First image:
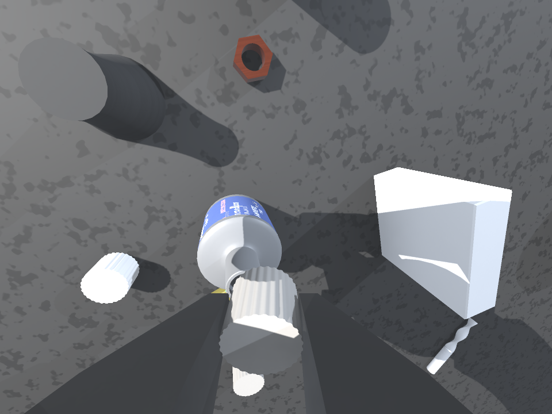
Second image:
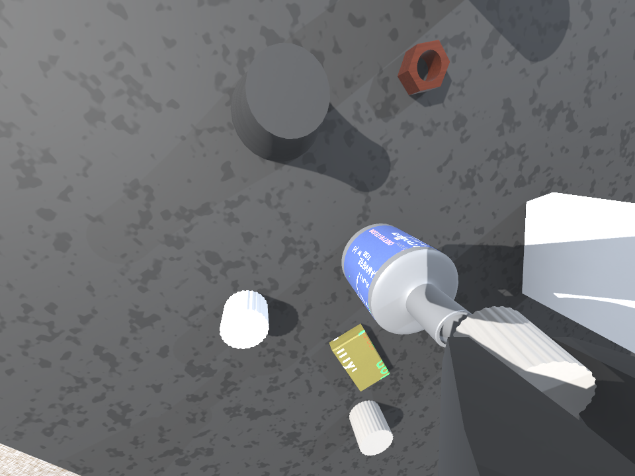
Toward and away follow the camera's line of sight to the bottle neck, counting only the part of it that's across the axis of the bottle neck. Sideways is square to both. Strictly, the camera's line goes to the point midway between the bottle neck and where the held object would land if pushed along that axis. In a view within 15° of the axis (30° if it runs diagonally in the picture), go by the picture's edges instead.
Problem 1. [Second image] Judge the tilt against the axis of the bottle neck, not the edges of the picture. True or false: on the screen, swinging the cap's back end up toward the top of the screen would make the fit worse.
False
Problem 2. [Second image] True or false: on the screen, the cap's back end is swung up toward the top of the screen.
False
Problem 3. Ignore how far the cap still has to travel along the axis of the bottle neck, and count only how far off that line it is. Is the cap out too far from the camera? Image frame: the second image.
Yes
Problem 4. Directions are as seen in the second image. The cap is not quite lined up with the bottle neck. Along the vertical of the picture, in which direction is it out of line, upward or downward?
Upward
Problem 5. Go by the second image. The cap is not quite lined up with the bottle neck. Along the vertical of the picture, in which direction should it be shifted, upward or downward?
Downward
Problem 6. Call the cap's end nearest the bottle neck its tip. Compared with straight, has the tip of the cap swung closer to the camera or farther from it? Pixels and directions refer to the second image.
farther
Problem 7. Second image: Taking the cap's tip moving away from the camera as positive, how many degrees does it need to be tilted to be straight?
-8.8°
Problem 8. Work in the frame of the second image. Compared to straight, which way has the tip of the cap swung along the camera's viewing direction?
Away from the camera
